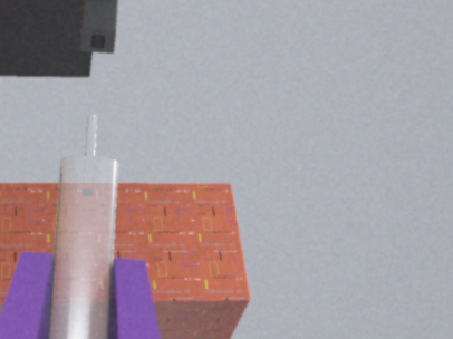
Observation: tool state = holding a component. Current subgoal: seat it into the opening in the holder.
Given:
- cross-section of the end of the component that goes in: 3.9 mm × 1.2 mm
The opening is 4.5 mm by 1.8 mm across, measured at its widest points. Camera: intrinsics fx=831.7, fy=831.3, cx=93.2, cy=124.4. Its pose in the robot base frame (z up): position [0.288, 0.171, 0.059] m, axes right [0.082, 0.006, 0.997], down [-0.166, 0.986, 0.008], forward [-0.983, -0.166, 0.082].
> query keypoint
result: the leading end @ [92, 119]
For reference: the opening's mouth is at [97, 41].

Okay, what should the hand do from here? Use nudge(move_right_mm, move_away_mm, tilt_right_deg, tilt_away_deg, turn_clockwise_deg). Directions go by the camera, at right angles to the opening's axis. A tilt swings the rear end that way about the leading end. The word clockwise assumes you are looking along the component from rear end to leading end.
nudge(0.1, 2.6, 0, 0, 0)
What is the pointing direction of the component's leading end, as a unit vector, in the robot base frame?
[-0.15, -0.99, 0.08]
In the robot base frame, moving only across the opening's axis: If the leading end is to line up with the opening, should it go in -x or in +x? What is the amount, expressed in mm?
-x, 3 mm
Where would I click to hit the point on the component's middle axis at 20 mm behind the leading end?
[81, 282]
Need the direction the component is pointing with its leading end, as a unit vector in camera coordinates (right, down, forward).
[0.06, -0.95, 0.32]
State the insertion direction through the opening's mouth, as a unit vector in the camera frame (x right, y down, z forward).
[0.06, -0.95, 0.32]
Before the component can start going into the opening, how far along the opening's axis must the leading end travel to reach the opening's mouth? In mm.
12 mm
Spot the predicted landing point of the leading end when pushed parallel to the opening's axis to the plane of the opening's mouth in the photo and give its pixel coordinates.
[98, 33]
